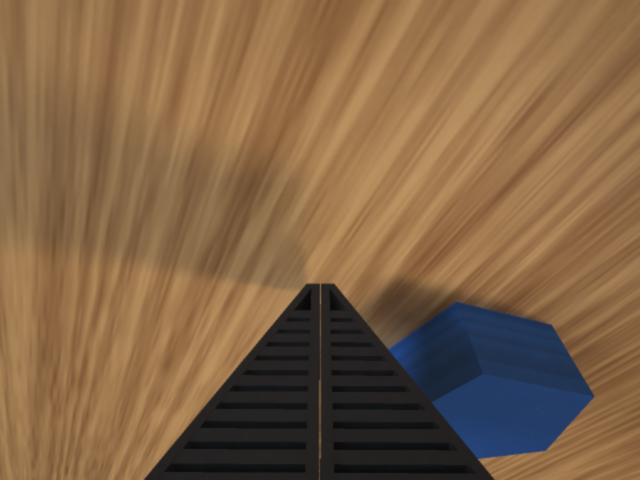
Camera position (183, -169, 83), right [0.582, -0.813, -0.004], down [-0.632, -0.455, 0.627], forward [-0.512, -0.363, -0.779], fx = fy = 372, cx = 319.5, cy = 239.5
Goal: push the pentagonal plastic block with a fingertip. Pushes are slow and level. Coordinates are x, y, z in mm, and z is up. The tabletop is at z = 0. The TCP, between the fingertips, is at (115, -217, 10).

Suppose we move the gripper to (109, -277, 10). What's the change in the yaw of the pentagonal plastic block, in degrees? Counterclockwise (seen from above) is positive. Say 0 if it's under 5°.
19

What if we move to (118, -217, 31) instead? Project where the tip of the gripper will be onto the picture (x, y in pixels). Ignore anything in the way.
(327, 364)

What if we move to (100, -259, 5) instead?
(389, 360)

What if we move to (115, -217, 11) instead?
(320, 306)
